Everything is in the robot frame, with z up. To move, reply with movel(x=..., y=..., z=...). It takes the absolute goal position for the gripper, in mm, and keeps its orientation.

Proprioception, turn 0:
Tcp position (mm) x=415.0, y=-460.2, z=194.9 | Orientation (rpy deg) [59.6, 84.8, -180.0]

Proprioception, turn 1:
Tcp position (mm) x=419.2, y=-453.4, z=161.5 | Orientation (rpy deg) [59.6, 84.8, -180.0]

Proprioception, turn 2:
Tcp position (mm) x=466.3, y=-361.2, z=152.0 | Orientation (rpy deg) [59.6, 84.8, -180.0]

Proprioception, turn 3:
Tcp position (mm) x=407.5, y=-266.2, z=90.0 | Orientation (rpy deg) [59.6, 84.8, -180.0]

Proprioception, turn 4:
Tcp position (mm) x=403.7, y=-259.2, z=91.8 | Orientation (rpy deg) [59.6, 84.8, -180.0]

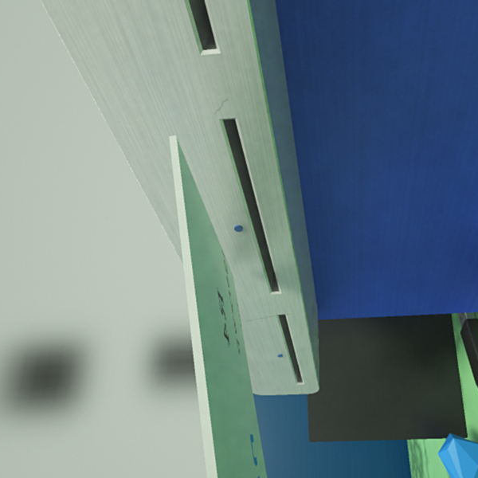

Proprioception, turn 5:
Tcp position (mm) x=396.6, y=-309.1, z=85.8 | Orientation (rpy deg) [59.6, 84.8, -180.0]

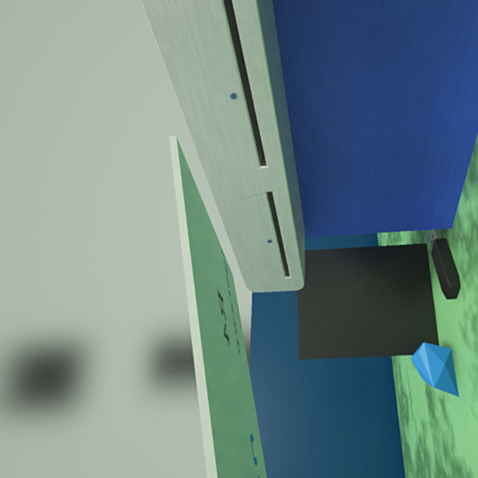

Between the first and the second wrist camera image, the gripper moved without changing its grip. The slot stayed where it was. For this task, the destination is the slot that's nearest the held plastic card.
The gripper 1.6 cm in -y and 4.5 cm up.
movel(x=396.6, y=-325.1, z=130.8)
